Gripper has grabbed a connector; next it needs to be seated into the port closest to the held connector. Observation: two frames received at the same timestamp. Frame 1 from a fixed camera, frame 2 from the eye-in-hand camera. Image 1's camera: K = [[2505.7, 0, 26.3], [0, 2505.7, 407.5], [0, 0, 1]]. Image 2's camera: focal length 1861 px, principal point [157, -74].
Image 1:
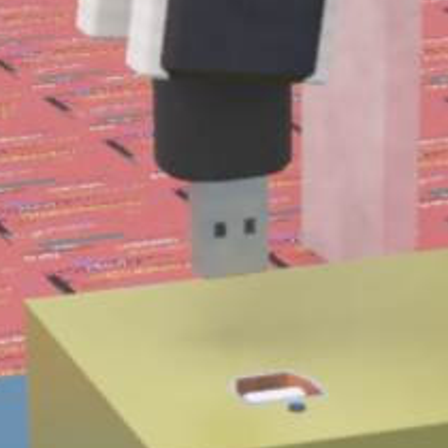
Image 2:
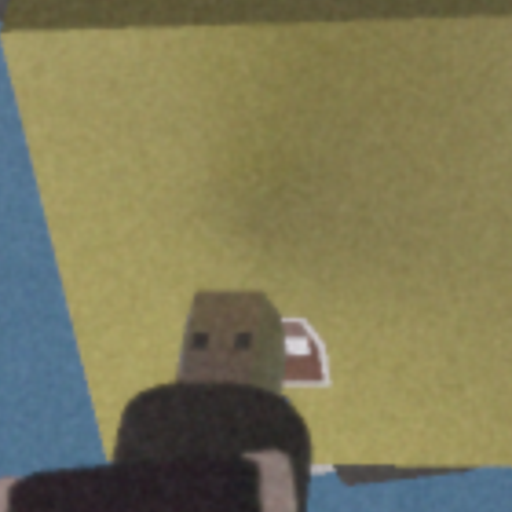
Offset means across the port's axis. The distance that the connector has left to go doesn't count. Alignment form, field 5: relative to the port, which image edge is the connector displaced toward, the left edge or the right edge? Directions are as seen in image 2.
Left edge
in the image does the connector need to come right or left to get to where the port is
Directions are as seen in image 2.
right
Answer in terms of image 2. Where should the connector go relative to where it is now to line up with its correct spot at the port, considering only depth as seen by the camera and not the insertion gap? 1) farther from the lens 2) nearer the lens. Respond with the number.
1
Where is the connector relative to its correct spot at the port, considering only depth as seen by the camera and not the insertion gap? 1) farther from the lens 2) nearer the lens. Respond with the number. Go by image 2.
2
